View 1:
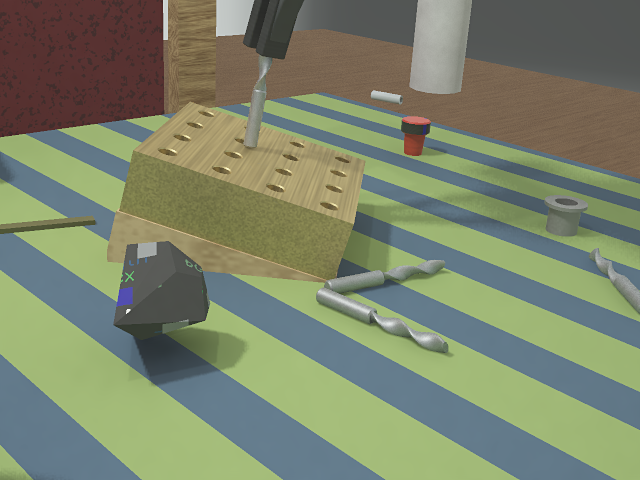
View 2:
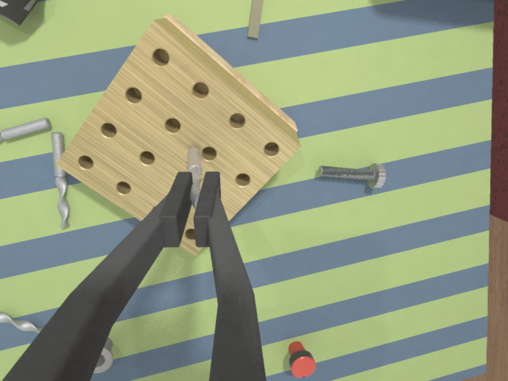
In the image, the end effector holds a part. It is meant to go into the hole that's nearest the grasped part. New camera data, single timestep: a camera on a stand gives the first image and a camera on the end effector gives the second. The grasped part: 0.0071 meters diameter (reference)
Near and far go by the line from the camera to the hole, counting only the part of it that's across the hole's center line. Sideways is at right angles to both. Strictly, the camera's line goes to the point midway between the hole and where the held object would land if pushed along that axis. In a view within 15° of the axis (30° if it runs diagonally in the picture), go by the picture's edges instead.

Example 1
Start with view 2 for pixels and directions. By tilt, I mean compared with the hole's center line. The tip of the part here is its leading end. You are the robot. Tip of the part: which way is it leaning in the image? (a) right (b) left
b
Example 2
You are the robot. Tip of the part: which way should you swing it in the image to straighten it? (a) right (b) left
a
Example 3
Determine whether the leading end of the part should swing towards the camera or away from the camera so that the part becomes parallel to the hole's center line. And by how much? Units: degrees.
4 degrees towards
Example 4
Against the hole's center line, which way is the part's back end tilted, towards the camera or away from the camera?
Towards
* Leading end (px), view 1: (249, 146)
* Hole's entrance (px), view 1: (243, 141)
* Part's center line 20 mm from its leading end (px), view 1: (256, 108)
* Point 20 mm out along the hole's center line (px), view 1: (253, 105)
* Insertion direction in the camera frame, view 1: [-0.30, 0.87, 0.38]
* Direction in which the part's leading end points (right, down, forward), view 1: [-0.20, 0.94, 0.27]
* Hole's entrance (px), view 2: (209, 154)
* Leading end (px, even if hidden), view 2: (193, 152)
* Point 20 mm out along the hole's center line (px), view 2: (205, 167)
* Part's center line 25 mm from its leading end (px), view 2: (195, 168)
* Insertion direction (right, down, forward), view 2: [-0.01, -0.45, 0.89]
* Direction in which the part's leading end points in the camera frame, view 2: [-0.17, -0.43, 0.88]
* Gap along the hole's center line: 0.6 mm
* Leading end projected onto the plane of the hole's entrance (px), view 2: (193, 152)
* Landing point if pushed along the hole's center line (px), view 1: (249, 147)
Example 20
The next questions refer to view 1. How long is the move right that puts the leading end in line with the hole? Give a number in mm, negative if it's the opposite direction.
-4.1
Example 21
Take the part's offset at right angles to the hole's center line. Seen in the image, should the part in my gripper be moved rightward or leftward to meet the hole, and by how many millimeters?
Leftward, 4.1 mm
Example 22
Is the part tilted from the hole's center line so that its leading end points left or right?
Right
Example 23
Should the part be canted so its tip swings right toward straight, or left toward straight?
Left
